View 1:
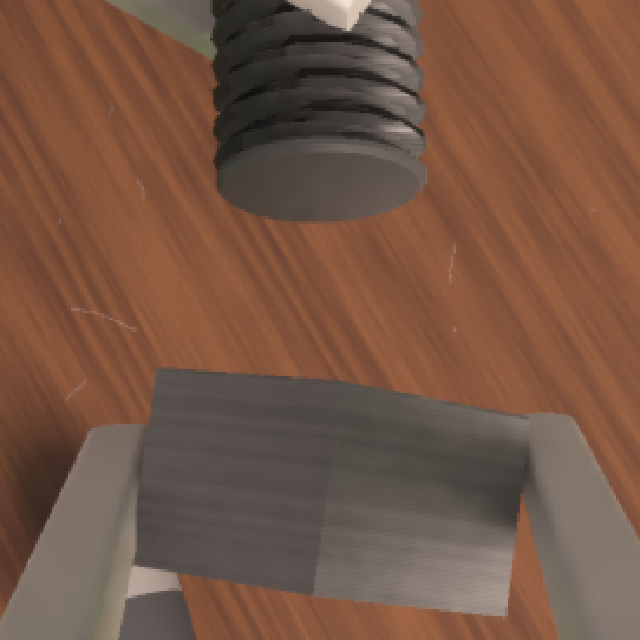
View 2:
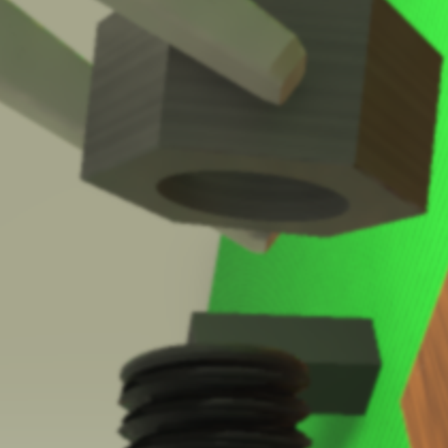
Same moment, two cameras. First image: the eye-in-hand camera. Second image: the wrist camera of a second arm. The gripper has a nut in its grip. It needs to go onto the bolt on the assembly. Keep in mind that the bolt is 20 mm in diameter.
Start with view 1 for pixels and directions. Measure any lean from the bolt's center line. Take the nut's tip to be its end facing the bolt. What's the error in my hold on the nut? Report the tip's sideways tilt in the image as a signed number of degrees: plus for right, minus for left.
9°
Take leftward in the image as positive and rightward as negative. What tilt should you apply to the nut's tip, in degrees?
9°
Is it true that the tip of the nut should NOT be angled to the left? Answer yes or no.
no
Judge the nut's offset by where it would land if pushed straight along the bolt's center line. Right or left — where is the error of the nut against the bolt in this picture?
Right
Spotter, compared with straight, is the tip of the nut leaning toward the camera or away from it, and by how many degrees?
Toward the camera, 7°
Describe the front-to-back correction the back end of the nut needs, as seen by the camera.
Leaning toward the camera
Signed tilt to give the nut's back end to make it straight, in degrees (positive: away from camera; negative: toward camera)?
-7°
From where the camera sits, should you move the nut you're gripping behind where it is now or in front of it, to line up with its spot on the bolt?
In front
